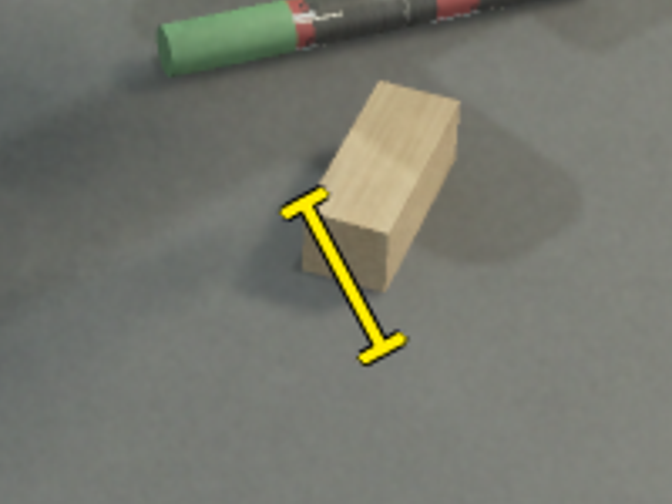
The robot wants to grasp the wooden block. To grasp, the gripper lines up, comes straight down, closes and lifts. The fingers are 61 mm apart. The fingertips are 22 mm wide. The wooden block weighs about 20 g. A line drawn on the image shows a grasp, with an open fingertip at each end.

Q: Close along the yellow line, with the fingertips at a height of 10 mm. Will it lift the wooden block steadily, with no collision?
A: No
